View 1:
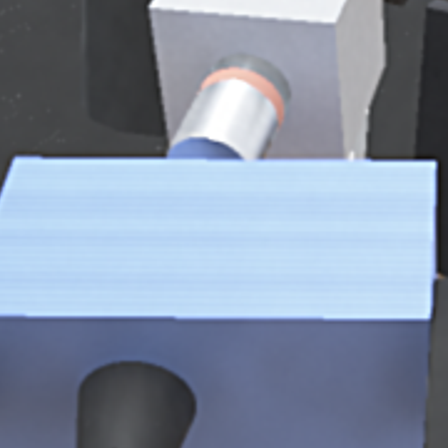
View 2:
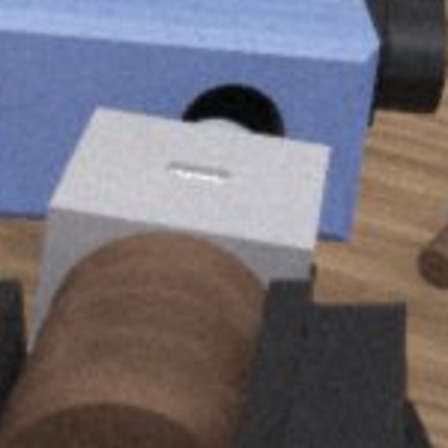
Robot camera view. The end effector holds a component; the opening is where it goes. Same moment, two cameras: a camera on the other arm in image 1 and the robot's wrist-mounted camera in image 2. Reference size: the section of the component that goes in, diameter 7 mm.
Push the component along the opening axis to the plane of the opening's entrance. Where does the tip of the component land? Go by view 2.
(212, 129)

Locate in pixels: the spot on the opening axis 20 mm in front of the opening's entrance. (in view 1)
(215, 65)

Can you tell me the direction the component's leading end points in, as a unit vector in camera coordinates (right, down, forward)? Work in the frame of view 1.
[-0.18, 0.52, -0.83]

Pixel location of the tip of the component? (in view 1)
(208, 171)

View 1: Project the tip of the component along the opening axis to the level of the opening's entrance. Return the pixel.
(196, 228)

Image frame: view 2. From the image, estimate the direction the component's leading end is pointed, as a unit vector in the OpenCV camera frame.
[0.00, -0.27, 0.96]

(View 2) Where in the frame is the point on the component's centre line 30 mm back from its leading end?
(152, 377)

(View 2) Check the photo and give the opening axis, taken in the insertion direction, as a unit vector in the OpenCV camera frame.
[-0.17, -0.27, 0.95]

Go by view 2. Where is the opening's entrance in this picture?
(231, 133)

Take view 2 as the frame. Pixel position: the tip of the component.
(217, 163)

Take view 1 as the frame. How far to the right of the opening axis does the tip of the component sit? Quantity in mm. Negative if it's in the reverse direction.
1.3

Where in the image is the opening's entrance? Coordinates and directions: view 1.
(177, 231)

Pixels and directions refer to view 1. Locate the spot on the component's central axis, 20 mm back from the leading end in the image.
(280, 25)

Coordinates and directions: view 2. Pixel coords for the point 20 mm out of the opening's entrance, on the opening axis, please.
(249, 252)
